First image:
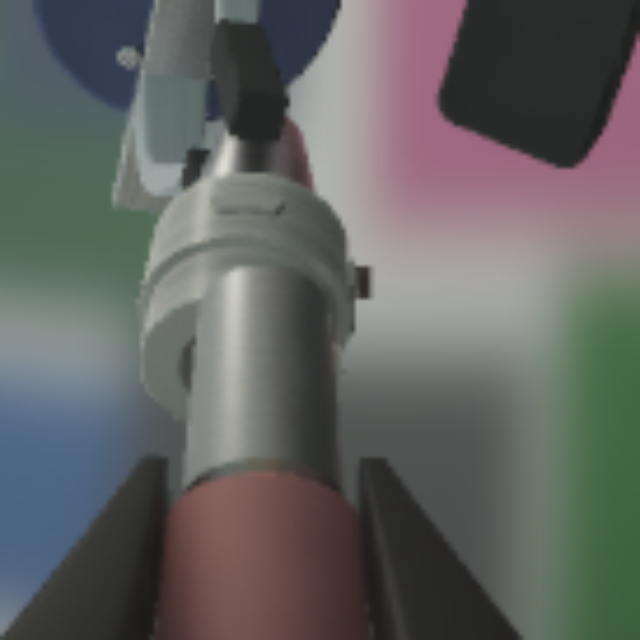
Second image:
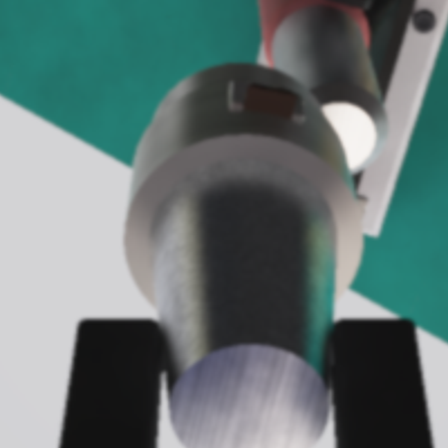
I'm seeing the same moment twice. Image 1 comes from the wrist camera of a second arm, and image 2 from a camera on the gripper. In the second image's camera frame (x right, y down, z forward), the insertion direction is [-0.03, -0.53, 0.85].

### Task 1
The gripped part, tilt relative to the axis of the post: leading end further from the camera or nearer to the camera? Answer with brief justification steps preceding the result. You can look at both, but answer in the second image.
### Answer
Leading end at (239, 147)
50 mm back along its center line: (249, 397)
If it were straight, that would be at (254, 414)
The difference has a component of 17.8 px nearer to the camera
At about 8.78 px/mm, that's 17.8 / 8.78 = 2.0 mm
Its tail end leans asin(2.0 / 50) = 2° that way, so its leading end points further from the camera
Answer: further
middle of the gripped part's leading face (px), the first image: (240, 370)
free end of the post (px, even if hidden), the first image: (264, 303)
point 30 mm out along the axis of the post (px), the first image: (265, 157)
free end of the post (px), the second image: (336, 138)
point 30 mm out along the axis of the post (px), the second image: (364, 271)
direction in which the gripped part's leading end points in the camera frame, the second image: [-0.02, -0.49, 0.87]
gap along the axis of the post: 2.0 mm
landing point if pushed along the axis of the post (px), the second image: (239, 140)
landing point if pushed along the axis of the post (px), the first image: (239, 382)
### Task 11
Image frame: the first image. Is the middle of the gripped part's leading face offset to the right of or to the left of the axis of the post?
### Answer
left
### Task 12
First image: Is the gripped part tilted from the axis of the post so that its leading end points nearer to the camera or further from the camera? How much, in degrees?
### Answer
1° nearer
